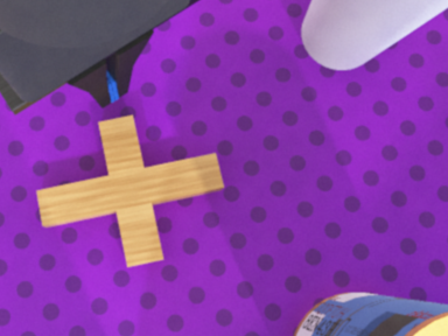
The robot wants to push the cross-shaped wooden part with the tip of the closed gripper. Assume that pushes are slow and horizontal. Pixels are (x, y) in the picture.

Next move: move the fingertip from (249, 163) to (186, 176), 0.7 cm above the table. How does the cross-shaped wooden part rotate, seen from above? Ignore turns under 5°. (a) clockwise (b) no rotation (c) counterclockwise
b
